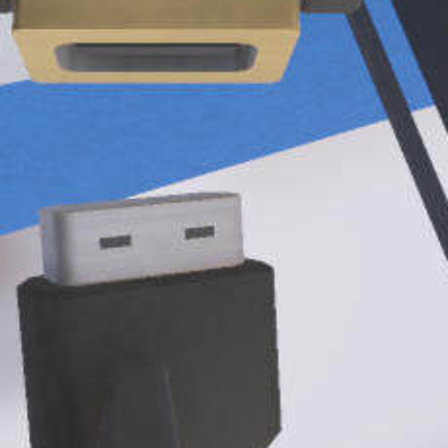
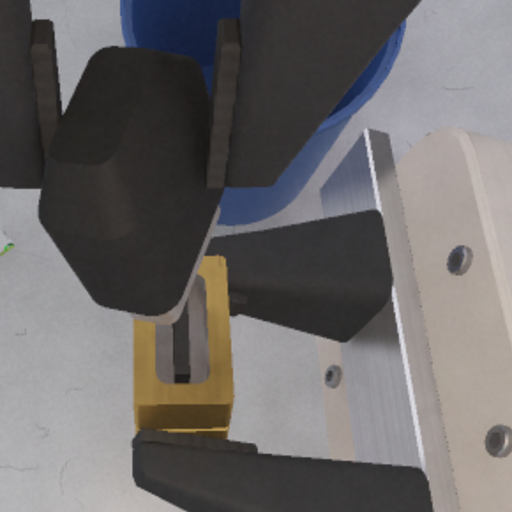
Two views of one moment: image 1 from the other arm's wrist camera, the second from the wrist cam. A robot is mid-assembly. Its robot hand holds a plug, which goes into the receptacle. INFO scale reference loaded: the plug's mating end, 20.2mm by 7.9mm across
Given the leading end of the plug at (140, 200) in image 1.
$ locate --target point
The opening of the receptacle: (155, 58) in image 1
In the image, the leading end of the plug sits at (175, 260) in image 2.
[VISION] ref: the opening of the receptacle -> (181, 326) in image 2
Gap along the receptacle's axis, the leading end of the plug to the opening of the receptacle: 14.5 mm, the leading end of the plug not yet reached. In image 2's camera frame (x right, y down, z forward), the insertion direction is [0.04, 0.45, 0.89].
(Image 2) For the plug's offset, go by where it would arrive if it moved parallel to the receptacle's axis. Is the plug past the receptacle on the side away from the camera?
Yes
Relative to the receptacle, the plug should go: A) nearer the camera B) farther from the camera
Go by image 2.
A
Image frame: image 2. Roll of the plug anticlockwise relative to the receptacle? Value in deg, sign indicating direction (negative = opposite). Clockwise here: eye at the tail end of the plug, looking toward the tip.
-22
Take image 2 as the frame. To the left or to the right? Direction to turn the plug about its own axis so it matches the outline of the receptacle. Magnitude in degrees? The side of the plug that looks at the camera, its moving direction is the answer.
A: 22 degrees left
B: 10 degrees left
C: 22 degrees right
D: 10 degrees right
C
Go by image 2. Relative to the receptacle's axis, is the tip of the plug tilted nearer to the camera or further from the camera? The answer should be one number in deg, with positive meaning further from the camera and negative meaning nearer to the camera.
+5
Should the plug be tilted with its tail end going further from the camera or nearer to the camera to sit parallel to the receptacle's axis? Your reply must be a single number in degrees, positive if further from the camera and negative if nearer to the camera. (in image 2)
+5
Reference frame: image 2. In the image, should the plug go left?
No
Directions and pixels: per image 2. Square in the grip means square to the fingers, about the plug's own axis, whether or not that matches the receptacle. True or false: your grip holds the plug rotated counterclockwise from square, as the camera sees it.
False
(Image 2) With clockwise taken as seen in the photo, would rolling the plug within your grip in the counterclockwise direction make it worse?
No
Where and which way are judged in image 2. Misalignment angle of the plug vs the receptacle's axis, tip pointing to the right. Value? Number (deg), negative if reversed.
+15
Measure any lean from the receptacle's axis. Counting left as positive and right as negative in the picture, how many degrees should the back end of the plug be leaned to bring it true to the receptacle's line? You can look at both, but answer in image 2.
-15°
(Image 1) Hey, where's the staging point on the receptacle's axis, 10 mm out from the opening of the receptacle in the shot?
(155, 153)
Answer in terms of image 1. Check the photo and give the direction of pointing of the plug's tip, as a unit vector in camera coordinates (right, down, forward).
[-0.07, -0.99, -0.13]
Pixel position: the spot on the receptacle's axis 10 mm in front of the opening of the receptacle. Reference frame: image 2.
(183, 288)
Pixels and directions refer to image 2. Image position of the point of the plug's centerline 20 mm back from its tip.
(132, 169)
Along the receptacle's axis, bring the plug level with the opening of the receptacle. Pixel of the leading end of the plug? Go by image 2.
(173, 318)
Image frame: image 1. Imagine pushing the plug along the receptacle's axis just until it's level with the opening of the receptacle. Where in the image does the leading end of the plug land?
(141, 62)
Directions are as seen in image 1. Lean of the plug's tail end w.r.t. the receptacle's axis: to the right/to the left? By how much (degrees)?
4 degrees right
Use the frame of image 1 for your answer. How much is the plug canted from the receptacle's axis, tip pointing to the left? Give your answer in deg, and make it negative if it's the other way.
+4
